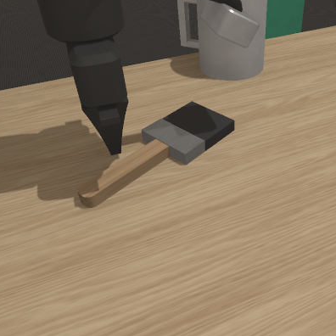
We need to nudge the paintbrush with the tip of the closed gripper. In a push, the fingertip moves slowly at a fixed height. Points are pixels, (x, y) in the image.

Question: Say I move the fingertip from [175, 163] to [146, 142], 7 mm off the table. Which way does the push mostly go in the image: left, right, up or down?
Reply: left

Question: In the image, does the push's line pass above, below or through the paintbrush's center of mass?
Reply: Below it

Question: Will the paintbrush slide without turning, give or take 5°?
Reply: No.
